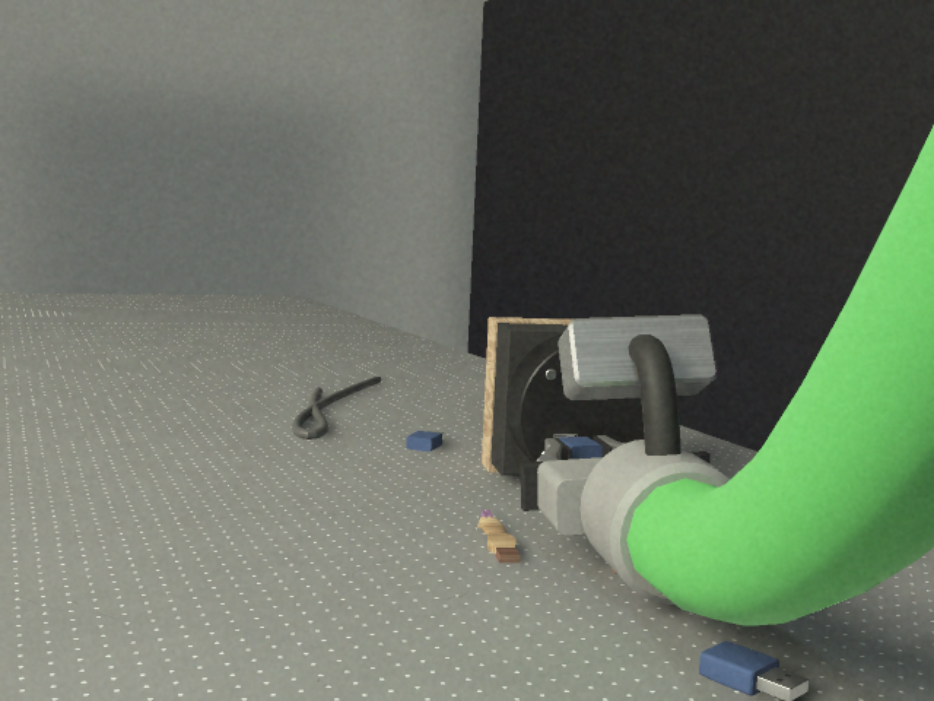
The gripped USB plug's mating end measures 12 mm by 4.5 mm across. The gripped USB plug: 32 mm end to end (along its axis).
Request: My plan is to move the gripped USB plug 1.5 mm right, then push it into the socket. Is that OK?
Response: Not yet. Tilt the gripped USB plug's back end 7° left, pivoting on its tip. Then make that move, and guide it straight in.
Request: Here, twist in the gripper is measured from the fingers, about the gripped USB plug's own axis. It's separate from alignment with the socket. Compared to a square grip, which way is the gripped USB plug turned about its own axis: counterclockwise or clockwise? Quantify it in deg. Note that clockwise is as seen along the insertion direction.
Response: Clockwise, 3°
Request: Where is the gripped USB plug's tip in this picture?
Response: [563, 439]
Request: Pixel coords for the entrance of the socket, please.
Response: [565, 439]
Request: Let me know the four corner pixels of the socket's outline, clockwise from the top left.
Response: [554, 435], [576, 435], [576, 444], [553, 444]
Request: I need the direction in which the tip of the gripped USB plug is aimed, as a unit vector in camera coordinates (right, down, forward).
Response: [-0.28, -0.14, 0.95]
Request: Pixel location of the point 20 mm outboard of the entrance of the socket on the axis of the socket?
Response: [575, 448]
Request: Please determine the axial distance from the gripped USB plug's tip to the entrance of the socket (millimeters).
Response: 0.8 mm
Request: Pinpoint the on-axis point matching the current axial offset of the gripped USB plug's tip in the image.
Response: [565, 440]
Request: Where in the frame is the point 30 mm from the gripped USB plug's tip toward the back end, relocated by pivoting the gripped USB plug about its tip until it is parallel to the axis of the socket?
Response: [578, 452]
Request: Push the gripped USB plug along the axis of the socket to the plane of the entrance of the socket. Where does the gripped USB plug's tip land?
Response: [562, 439]
